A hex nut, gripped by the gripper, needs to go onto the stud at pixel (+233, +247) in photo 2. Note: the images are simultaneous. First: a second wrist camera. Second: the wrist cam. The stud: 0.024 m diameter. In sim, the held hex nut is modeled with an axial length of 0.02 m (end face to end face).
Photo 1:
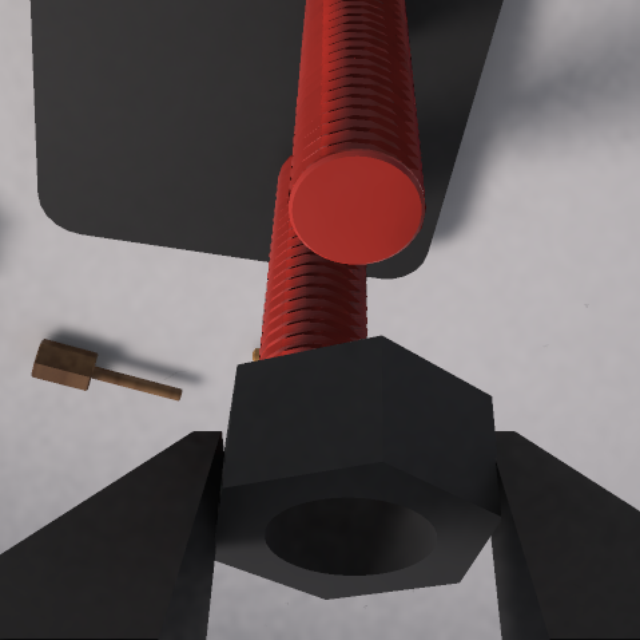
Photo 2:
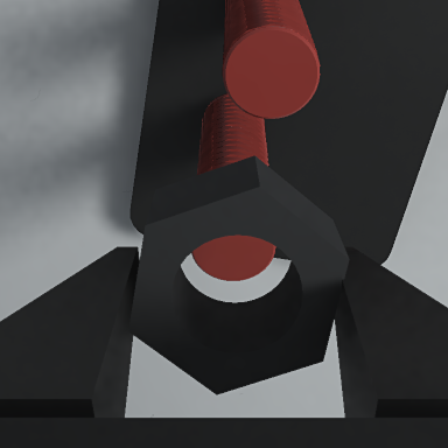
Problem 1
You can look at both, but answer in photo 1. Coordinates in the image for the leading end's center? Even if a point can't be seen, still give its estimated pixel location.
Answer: (353, 419)
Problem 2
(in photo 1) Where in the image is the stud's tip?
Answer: (356, 212)
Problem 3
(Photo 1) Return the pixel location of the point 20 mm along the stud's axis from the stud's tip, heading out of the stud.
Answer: (357, 287)
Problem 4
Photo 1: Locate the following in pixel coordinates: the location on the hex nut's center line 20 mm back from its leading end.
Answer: (350, 536)
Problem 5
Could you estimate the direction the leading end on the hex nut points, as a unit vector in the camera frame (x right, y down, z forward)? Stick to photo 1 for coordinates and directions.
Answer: [0.02, -0.78, 0.63]
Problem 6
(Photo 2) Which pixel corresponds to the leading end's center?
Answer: (235, 251)
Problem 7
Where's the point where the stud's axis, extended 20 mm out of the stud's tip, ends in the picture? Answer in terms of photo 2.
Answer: (232, 294)
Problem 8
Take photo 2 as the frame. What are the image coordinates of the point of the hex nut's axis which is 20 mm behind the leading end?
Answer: (237, 294)
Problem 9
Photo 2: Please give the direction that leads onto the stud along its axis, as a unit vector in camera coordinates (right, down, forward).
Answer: [0.00, -0.45, 0.89]
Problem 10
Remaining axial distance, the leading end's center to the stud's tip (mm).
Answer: 29.6 mm
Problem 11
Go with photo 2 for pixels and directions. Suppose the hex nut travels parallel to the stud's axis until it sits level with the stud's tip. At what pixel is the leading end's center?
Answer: (235, 186)
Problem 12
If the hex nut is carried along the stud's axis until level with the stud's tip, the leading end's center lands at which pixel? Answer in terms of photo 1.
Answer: (353, 299)
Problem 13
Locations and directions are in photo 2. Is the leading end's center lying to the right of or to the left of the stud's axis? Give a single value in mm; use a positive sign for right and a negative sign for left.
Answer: +0.6
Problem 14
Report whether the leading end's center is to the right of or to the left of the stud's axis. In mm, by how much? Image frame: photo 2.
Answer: Right, 0.6 mm
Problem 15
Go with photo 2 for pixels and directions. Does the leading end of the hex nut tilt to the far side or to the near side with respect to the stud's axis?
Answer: Far side
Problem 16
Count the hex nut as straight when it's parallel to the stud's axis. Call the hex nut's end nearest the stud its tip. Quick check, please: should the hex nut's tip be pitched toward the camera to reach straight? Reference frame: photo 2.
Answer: Yes
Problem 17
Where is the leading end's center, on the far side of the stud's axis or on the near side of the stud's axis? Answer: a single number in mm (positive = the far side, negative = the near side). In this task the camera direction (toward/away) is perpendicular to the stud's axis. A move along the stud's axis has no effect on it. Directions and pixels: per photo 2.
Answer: -18.8
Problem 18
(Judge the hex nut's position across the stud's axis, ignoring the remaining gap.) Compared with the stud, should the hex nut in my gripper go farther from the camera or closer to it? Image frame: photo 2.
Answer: It should go farther from the camera.
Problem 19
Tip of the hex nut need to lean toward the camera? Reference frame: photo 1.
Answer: No
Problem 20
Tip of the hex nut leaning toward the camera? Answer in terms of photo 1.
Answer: Yes
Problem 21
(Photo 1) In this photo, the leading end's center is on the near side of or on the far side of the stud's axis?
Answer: Far side
